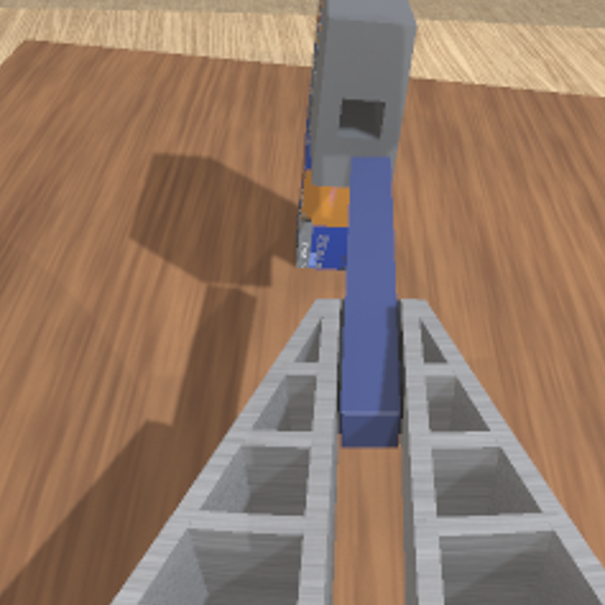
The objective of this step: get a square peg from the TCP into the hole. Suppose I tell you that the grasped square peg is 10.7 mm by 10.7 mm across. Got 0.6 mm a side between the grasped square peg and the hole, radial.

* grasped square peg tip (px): [370, 173]
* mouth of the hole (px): [361, 119]
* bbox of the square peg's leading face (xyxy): [351, 156, 390, 189]
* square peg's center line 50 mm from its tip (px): [370, 292]
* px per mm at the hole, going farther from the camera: 3.2
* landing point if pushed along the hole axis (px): [368, 159]

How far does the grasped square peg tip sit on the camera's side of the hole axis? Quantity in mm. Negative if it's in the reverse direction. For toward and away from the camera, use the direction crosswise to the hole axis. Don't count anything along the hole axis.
-13.2

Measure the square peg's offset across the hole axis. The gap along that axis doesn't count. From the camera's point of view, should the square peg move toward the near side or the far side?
Toward the near side.

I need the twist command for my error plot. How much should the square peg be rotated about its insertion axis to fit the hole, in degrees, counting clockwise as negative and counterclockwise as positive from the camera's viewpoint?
-6°

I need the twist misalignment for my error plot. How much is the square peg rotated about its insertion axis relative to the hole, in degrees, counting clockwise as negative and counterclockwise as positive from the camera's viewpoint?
6°

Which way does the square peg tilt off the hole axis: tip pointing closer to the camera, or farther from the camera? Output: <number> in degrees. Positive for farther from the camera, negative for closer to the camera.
1
